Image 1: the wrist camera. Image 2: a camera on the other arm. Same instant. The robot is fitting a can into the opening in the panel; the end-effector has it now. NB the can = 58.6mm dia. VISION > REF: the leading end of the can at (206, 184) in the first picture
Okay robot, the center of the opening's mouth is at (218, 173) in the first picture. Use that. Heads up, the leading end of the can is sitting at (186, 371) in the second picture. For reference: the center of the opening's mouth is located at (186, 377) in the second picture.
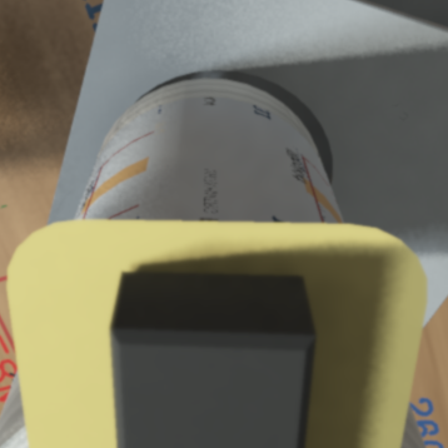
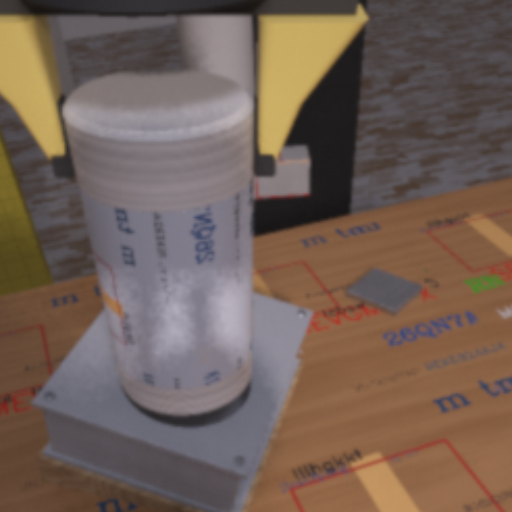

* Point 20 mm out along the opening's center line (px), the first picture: (213, 216)
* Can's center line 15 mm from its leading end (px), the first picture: (206, 210)
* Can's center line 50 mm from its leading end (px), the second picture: (176, 272)
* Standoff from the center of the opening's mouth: 6.1 mm
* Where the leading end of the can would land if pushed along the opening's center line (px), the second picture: (186, 381)
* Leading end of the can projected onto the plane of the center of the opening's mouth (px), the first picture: (208, 172)
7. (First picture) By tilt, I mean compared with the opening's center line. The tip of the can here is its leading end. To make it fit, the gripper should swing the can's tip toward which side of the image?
Right
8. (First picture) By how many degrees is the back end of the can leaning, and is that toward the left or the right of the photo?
3.1°, toward the right.
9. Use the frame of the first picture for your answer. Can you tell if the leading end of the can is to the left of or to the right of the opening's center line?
Left
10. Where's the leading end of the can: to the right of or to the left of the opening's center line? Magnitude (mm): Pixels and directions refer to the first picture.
Left, 2.6 mm
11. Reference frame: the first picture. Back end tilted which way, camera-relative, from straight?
Toward the camera.
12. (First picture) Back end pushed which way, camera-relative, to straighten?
Away from the camera.
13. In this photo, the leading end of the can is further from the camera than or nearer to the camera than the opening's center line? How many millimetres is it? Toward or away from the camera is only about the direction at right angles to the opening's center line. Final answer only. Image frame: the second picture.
Nearer, 2.6 mm
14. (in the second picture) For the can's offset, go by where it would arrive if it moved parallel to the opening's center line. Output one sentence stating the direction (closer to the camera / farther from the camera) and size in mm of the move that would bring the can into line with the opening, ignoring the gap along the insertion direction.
Move it 2.6 mm farther from the camera.
